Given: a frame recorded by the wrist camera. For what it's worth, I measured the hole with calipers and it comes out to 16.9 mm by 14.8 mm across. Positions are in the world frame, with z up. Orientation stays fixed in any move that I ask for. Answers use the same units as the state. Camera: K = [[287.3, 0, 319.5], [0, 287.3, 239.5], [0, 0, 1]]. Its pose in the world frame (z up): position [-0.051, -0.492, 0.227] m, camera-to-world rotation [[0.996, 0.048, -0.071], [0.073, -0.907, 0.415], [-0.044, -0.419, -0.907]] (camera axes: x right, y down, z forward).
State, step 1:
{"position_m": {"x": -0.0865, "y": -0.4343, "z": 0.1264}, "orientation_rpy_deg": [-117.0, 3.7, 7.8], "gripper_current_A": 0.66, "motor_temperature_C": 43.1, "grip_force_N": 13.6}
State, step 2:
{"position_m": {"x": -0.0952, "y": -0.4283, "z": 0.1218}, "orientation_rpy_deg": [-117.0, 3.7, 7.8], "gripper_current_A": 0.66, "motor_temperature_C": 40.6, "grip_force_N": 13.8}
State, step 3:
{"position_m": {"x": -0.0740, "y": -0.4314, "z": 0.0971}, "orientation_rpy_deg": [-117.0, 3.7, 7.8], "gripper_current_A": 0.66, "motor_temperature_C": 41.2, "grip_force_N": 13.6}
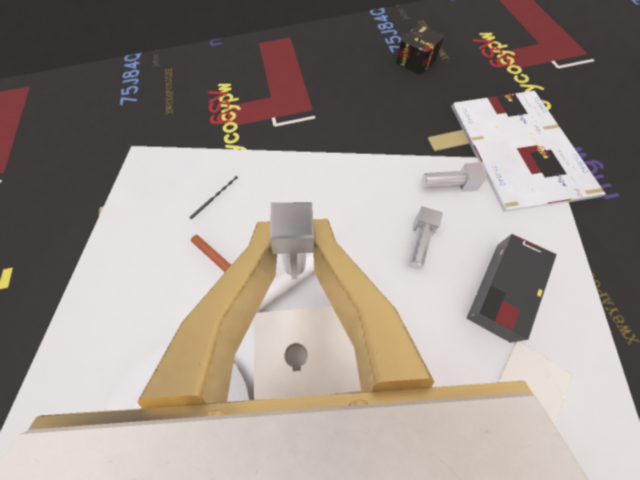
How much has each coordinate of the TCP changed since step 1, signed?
{"x": 0.0125, "y": 0.0029, "z": -0.0293}

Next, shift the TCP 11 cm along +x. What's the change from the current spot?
{"x": 0.1100, "y": 0.0000, "z": 0.0000}

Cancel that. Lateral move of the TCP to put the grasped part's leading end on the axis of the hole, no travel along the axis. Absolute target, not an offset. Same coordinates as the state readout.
{"x": -0.0688, "y": -0.4759, "z": 0.0974}
